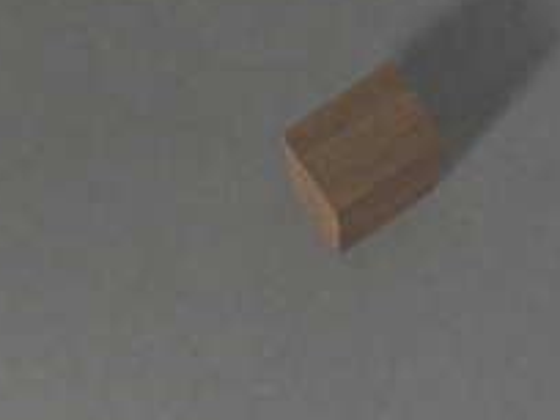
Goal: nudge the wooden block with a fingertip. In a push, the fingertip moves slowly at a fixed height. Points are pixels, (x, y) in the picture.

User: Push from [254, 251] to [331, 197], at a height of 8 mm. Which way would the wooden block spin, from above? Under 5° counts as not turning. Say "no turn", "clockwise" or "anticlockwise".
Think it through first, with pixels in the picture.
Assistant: In the picture, it goes mostly right.
The center of mass is at [363, 164]. Projected to the push's height, it's at [363, 175].
The push's line passes through the center of mass.
Pushing right, through the center of mass, slides it with almost no turn.
Answer: no turn
